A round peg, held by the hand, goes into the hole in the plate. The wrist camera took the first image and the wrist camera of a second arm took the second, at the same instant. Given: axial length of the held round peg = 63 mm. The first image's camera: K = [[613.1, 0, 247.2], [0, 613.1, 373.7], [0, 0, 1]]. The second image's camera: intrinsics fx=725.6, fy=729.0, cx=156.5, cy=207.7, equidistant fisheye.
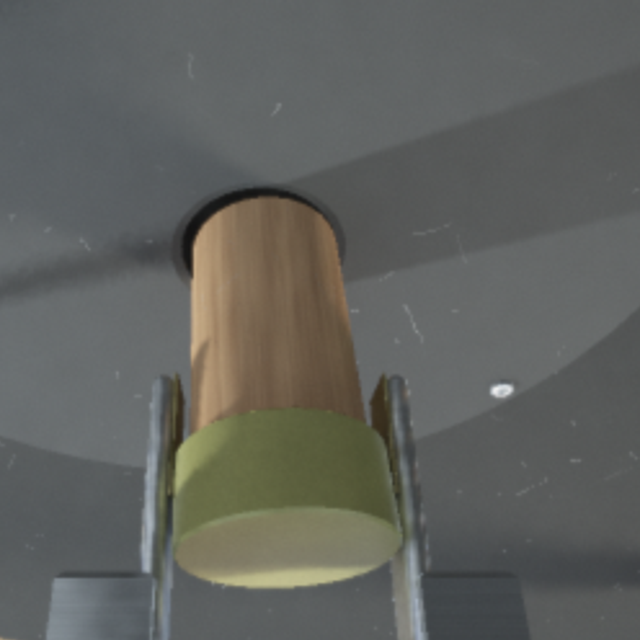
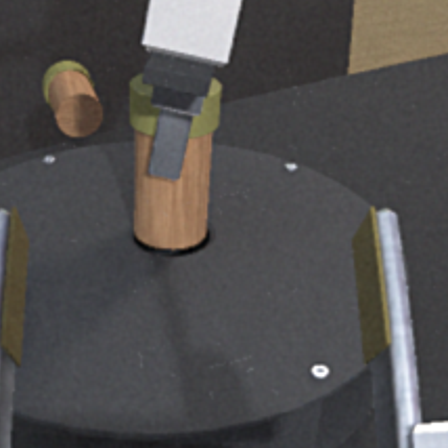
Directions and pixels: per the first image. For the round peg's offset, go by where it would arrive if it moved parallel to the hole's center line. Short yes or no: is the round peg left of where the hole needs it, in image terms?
No
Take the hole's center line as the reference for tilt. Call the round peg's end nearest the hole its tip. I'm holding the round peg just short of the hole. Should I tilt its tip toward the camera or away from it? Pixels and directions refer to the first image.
Away from the camera.
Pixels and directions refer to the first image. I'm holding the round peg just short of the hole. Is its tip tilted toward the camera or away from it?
Toward the camera.
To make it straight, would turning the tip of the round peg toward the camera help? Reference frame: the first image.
No
